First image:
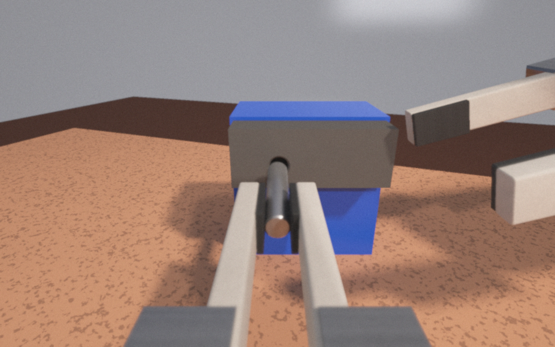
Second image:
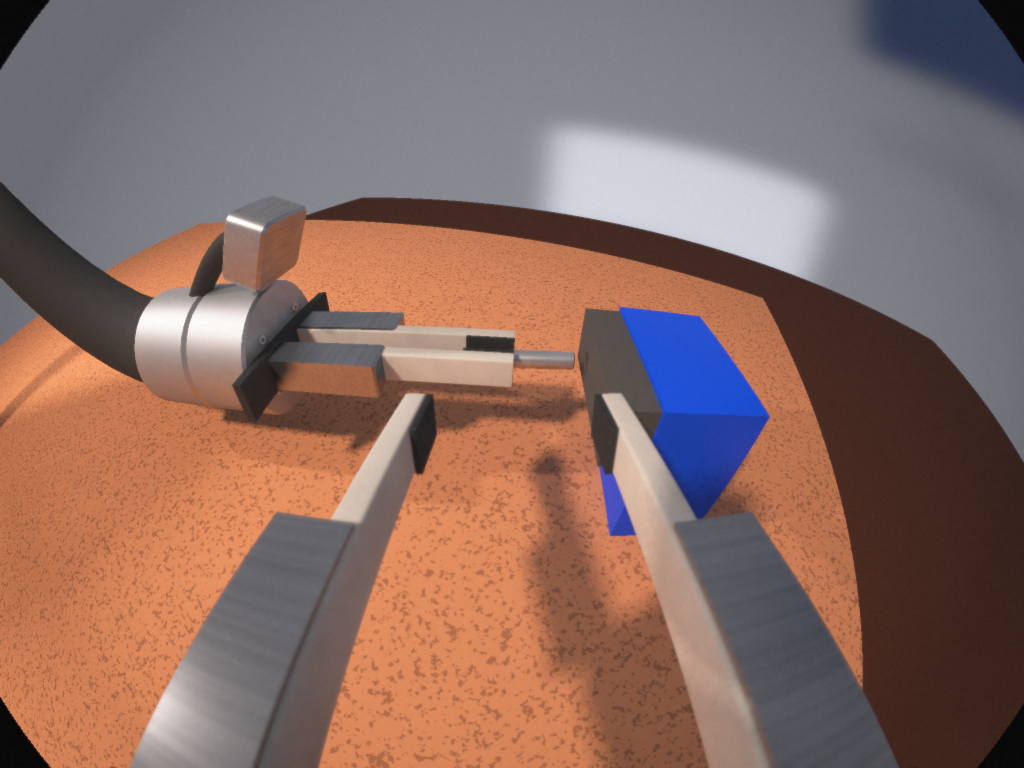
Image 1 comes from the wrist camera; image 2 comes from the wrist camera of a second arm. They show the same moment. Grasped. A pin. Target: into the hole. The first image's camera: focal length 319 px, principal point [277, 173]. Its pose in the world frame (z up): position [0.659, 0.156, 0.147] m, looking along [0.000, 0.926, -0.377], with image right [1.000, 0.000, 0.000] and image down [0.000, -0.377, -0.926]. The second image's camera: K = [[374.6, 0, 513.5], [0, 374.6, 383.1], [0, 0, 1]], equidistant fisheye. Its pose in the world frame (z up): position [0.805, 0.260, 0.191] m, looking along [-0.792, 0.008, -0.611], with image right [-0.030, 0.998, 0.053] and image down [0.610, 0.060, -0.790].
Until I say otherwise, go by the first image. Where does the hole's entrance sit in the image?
[279, 166]
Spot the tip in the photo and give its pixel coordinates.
[277, 170]
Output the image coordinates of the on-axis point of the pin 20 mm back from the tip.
[277, 191]
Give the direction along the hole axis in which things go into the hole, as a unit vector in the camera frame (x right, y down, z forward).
[0.00, -0.38, 0.93]
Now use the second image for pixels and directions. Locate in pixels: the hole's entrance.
[586, 363]
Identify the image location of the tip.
[573, 360]
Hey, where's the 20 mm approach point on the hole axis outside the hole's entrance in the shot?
[543, 360]
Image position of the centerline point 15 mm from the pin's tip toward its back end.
[542, 359]
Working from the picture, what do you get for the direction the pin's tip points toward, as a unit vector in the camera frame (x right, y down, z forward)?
[1.00, 0.03, -0.02]
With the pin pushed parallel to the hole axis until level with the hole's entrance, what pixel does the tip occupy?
[585, 361]
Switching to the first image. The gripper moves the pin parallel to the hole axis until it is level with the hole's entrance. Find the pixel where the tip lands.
[277, 165]
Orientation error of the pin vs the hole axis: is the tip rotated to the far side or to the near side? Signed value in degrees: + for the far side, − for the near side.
-2
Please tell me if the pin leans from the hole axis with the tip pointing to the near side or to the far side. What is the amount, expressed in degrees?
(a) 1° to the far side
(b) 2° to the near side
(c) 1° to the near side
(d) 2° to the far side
b
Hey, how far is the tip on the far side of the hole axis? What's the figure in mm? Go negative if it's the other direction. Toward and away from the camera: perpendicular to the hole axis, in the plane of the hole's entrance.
-0.4
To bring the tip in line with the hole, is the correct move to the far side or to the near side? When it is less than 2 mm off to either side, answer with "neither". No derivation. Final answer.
neither
